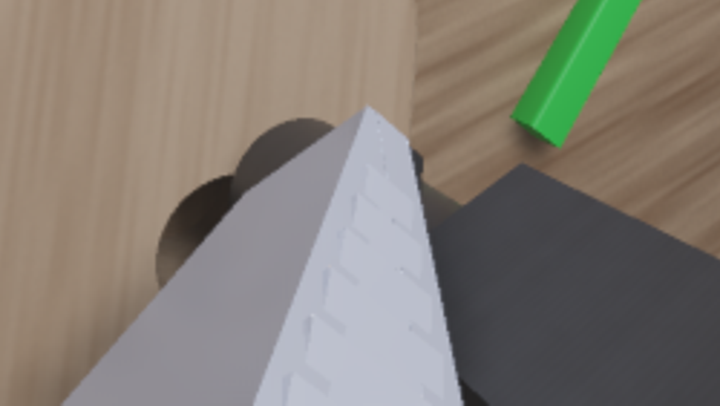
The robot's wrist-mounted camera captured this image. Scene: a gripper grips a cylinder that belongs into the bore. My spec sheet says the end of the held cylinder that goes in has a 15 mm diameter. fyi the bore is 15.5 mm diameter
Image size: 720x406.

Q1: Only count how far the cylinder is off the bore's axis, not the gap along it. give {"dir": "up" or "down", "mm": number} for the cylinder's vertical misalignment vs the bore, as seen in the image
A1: {"dir": "up", "mm": 6.0}
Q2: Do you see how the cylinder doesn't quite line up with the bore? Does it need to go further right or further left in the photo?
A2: It needs to go further left.
